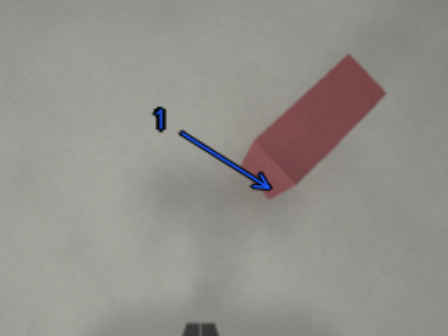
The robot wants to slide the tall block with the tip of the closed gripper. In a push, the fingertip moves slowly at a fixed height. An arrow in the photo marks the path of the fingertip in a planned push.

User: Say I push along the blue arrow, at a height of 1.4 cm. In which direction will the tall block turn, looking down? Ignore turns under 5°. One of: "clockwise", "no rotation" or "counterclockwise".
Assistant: counterclockwise
